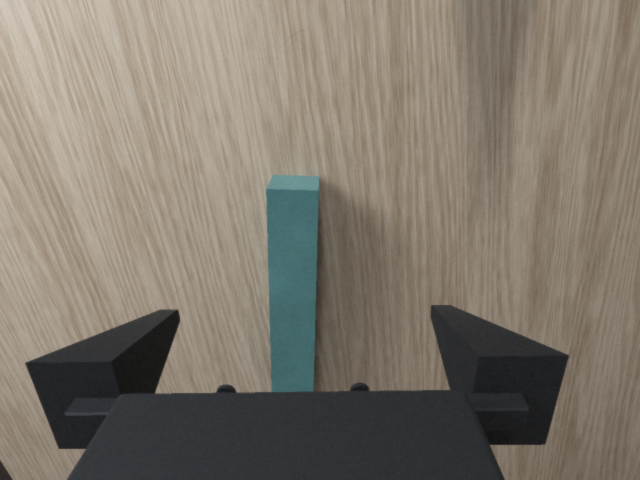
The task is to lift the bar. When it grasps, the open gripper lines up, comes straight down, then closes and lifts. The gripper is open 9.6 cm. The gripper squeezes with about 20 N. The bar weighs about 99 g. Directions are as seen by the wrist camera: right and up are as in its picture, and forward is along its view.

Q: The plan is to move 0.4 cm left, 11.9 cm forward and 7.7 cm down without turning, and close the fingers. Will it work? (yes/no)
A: yes

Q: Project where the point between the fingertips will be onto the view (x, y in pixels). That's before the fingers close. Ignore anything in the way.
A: [304, 394]

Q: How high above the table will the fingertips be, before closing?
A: 1.1 cm

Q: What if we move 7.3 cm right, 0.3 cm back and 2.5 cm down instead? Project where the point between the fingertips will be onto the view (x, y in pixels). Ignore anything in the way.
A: [499, 380]

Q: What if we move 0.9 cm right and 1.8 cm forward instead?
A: [325, 304]
